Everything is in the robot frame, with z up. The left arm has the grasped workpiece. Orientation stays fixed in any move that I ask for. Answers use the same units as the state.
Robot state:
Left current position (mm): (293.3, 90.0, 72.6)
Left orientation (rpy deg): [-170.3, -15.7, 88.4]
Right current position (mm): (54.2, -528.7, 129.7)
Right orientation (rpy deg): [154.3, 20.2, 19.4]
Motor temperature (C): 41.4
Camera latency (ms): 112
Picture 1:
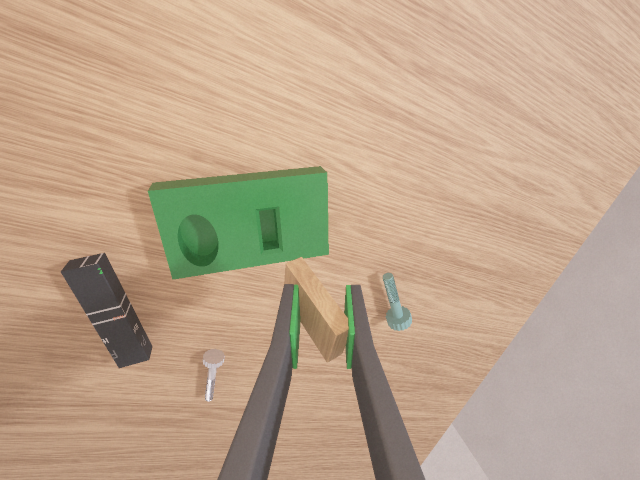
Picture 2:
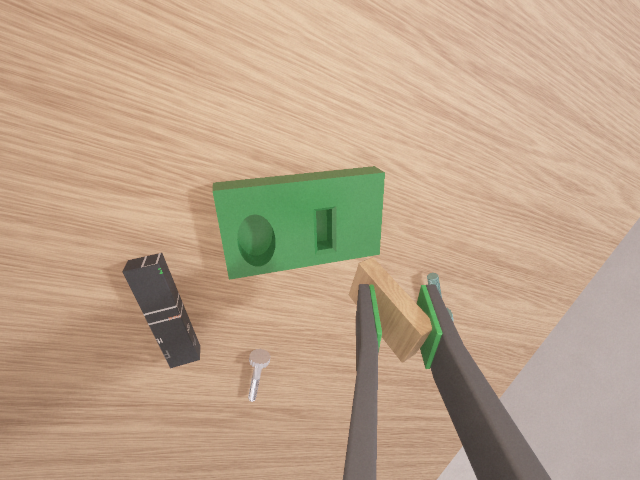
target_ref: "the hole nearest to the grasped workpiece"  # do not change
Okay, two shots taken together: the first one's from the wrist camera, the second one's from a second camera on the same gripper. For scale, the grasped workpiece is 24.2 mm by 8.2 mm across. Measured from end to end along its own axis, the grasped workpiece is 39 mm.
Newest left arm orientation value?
[-170.3, -15.7, 88.4]
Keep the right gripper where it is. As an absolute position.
(54.2, -528.7, 129.7)
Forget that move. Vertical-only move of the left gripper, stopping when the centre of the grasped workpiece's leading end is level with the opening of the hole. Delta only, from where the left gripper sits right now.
(0.0, 0.0, -43.3)
